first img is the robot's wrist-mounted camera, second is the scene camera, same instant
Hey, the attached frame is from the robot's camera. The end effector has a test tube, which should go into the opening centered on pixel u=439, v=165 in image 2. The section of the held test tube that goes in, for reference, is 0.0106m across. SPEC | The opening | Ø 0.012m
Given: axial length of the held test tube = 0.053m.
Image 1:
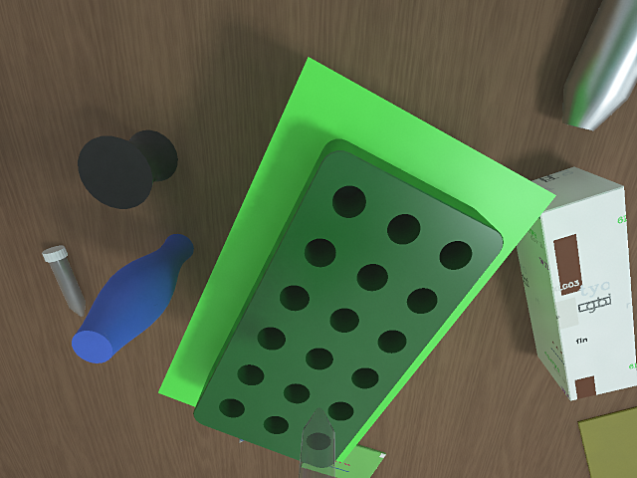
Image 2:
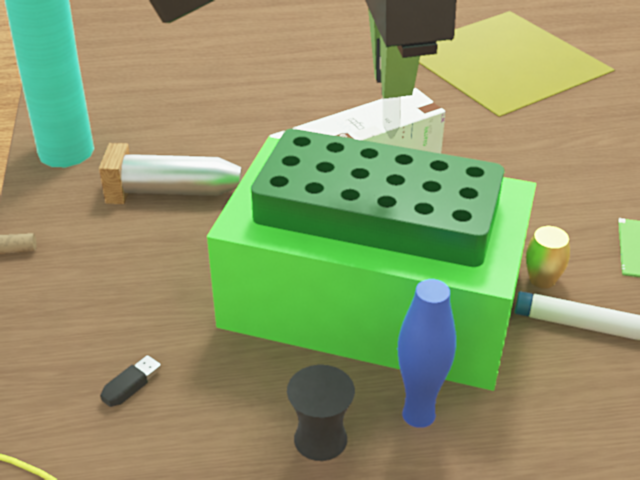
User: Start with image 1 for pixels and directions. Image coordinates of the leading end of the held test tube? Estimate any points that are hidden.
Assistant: (319, 410)
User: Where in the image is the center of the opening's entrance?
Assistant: (340, 411)
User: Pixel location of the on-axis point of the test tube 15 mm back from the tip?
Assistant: (317, 448)
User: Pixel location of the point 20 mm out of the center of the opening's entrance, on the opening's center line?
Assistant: (341, 451)
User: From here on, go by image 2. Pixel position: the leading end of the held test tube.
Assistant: (391, 137)
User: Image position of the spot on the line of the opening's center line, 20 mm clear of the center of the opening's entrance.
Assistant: (442, 138)
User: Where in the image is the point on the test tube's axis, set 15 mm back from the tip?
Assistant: (391, 116)
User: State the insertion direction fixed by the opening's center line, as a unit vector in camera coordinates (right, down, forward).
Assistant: [0.00, 0.76, 0.65]
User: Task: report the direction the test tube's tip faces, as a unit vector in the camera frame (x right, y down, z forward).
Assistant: [0.05, 0.75, 0.66]
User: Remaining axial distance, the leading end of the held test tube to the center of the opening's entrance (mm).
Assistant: 31 mm
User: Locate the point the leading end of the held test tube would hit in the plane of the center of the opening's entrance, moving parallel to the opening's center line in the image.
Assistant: (388, 179)
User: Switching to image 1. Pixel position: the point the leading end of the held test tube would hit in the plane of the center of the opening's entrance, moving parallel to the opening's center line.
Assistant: (321, 351)
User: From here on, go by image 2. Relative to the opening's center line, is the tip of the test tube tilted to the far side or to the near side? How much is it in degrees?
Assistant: 1.2° to the far side
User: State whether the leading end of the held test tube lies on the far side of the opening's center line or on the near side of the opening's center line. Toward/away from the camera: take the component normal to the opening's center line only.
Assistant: Near side
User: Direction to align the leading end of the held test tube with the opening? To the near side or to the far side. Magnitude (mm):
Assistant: 19 mm to the far side
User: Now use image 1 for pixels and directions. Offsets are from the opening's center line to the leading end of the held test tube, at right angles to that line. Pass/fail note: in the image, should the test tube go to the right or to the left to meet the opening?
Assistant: To the right
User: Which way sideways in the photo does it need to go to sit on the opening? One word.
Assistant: right
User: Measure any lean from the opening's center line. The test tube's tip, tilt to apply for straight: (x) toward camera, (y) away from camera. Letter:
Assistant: x
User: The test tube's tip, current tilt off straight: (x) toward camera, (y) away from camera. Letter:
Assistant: y
